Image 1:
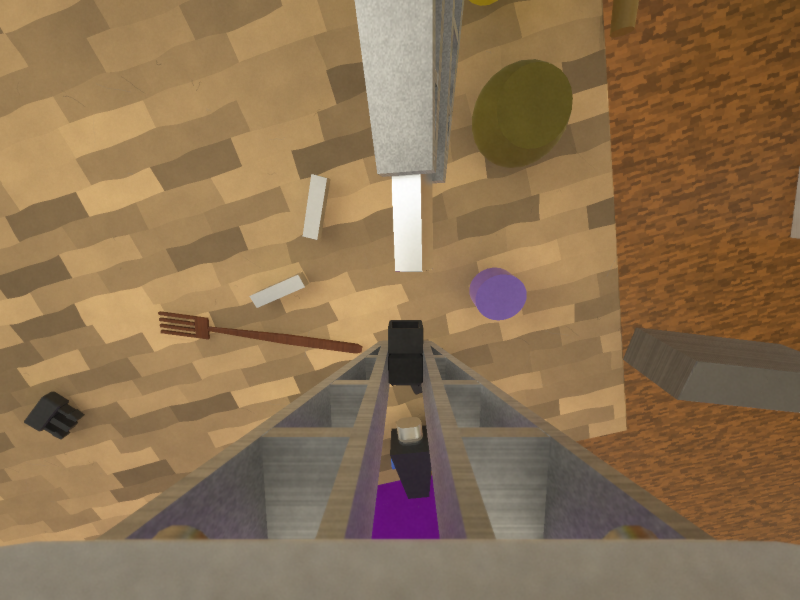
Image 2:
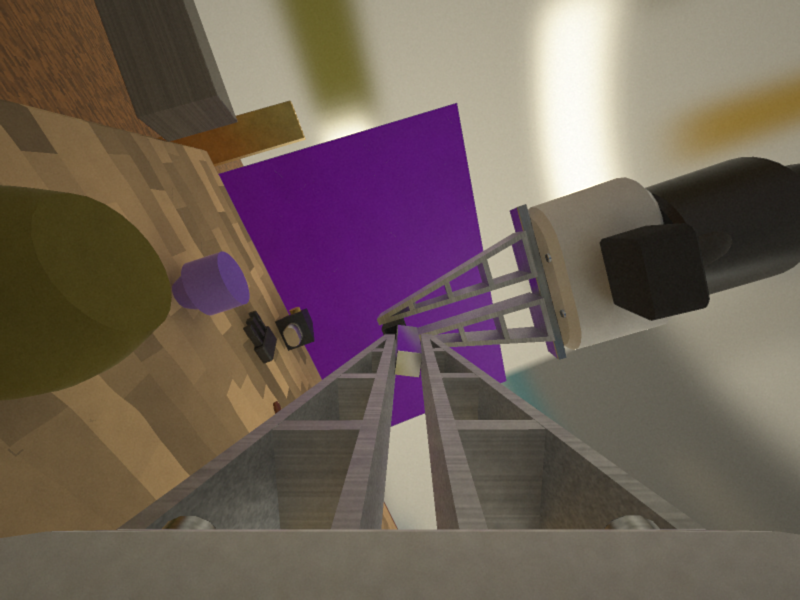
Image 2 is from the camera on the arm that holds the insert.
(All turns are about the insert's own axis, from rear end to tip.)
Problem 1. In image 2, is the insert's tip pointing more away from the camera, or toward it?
away
